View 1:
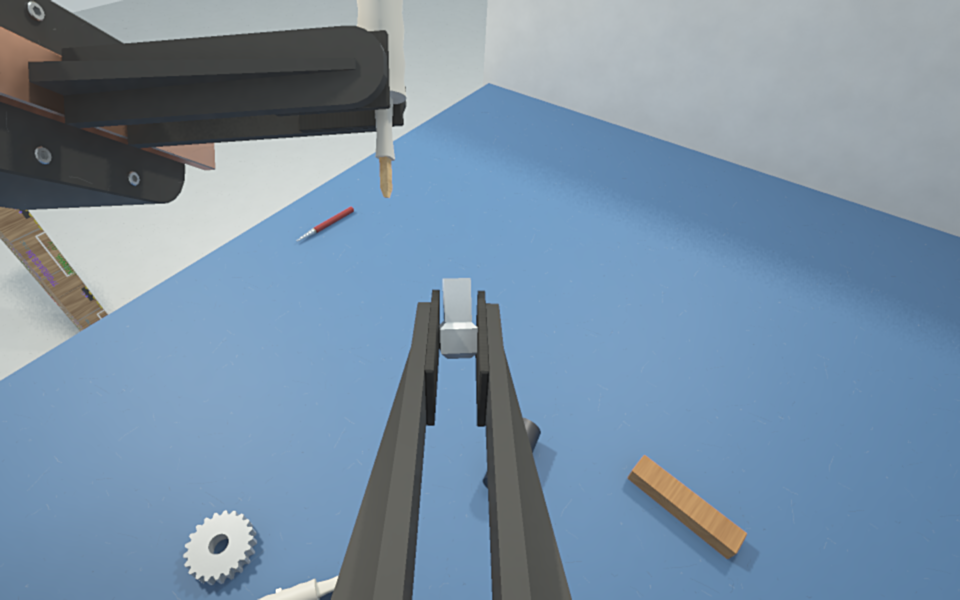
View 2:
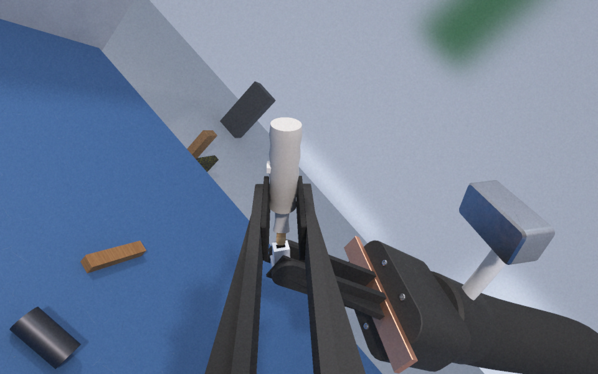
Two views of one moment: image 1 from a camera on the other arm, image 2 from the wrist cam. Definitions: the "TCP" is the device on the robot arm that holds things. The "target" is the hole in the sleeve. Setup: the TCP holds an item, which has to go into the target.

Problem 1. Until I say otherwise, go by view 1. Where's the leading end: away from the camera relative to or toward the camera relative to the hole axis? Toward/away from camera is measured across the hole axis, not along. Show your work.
View 1: leading end at [386, 197], hole at [456, 278]
View 2: leading end at [280, 244], hole at [280, 246]
Let g be the gap along the axis, d the offset away from view 1's camera, and s the offset to the right in view 1
s ≈ -20.5 mm
In view 1 it looks 25.6 mm out along the axis: 1.0 g = 25.6
In view 2 it looks 0.0 mm across the axis (right is positive): -0.98 d - 0.19 s = 0.0
Solving: g = 25.6 mm, d = 4.0 mm
Answer: Away

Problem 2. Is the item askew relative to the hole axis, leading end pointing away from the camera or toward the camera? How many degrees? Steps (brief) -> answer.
Leading end at [386, 197]
50 mm back along its center line: [380, 30]
If it were straight, that would be at [381, 33]
The difference has a component of 3.7 px toward the camera
At about 1.68 px/mm, that's 3.7 / 1.68 = 2.2 mm
Its tail end leans asin(2.2 / 50) = 3° that way, so its leading end points away from the camera
Answer: Away, 3°
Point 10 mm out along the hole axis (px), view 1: [455, 245]
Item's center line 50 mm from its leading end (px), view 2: [283, 172]
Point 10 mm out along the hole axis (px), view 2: [280, 235]
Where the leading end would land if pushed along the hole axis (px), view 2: [281, 272]
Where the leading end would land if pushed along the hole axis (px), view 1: [389, 280]

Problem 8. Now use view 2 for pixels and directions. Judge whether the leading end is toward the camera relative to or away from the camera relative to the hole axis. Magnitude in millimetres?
Toward, 20.9 mm

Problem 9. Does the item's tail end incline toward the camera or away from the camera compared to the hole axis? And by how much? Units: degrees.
Away, 1°

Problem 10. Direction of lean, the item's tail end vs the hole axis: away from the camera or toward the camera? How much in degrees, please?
Away, 1°
